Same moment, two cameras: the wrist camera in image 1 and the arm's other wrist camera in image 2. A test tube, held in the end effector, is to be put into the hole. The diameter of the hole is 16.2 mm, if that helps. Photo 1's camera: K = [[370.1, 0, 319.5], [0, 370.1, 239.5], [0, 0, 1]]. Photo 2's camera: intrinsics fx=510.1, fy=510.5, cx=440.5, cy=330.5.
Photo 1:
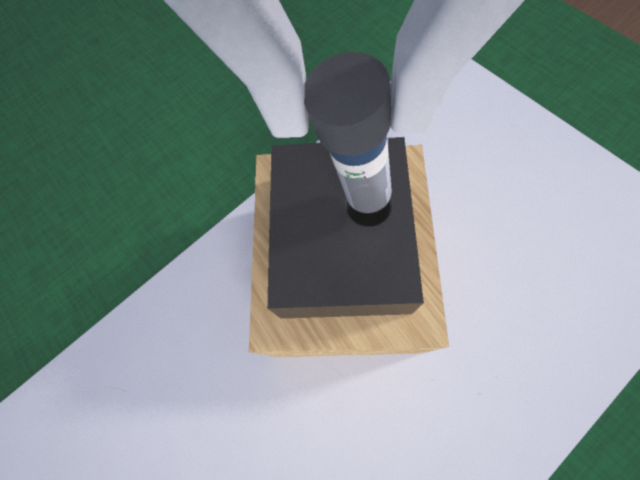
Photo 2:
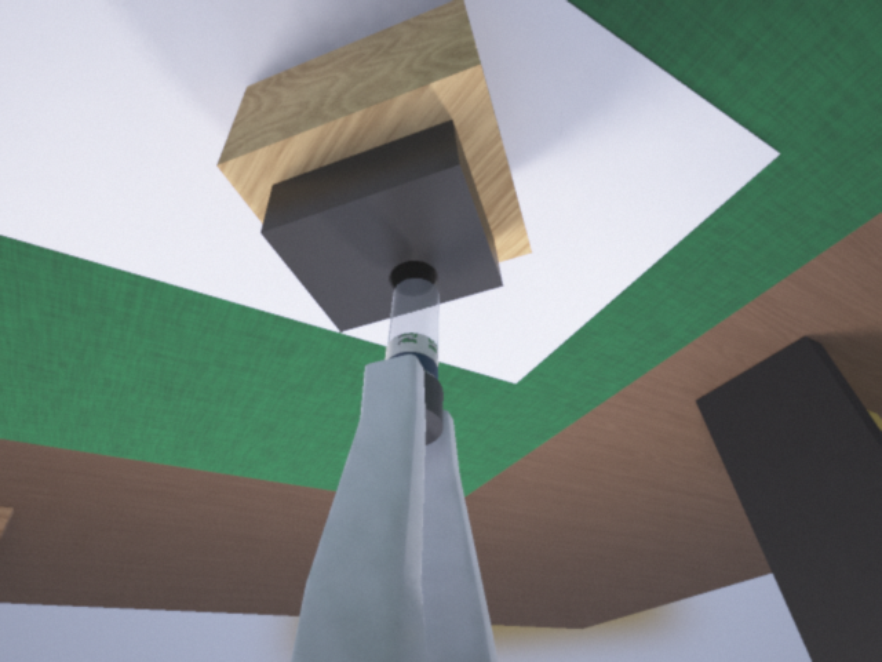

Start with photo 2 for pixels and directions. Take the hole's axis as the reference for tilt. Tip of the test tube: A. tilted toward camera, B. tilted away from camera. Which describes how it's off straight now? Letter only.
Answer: B
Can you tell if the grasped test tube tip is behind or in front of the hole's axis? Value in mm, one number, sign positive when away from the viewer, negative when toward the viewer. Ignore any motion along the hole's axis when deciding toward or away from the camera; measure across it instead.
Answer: -0.4
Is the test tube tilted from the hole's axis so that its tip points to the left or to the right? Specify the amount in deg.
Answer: Right, 4°
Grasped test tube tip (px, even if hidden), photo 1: (368, 193)
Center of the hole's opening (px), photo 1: (368, 205)
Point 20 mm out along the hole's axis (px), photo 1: (370, 178)
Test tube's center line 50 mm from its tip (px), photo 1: (348, 100)
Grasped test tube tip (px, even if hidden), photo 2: (416, 294)
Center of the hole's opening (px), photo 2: (413, 278)
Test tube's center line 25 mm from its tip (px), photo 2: (412, 347)
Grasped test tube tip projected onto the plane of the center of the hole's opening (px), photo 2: (415, 278)
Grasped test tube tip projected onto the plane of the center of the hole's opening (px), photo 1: (367, 203)
